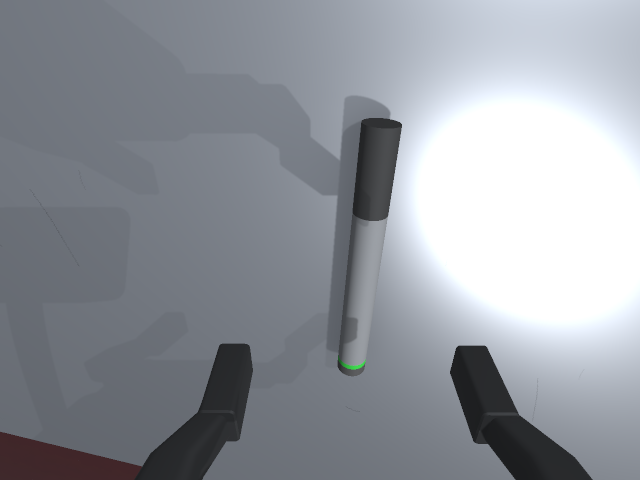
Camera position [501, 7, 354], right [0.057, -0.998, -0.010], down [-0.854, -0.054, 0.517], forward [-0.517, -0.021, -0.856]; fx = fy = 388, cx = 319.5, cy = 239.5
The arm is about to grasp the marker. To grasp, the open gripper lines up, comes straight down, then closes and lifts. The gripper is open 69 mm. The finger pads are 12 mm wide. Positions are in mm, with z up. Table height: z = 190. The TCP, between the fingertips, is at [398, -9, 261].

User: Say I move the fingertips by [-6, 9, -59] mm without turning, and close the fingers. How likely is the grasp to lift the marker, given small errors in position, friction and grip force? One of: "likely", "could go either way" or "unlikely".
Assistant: could go either way
